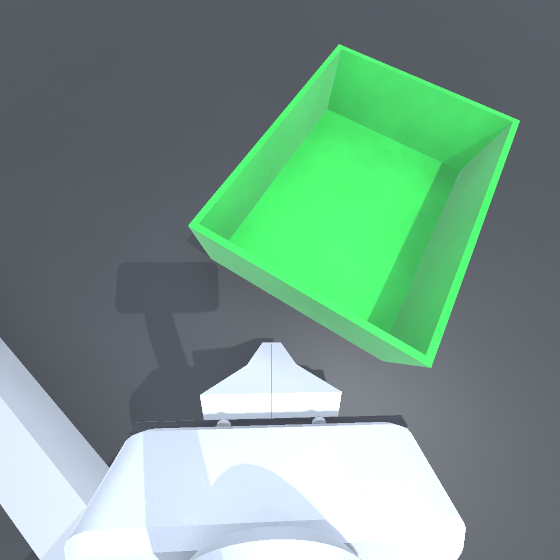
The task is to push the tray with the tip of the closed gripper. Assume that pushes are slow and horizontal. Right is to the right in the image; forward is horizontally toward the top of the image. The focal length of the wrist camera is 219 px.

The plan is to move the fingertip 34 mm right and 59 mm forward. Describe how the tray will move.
It slides along with almost no turn.

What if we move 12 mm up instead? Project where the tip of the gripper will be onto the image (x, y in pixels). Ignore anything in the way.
(271, 347)

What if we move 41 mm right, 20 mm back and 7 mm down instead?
(336, 381)

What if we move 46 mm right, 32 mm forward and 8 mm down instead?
(338, 299)

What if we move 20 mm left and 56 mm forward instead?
(242, 262)
